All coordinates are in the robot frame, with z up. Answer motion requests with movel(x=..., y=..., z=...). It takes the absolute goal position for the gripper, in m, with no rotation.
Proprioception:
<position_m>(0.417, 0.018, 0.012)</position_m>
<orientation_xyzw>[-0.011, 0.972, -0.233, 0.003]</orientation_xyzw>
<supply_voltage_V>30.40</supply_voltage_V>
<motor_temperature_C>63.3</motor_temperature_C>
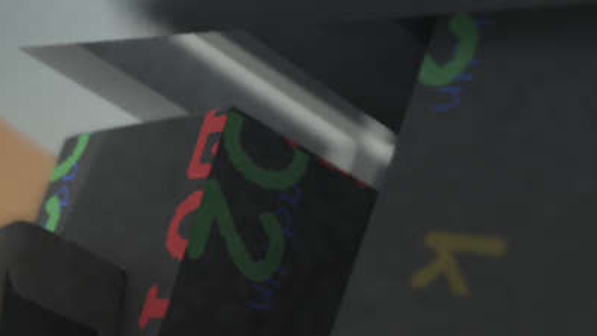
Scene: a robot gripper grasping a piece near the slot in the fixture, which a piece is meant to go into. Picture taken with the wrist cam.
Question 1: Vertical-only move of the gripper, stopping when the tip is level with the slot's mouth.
movel(x=0.417, y=0.018, z=0.009)
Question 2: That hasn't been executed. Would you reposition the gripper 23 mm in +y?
movel(x=0.417, y=0.041, z=0.012)
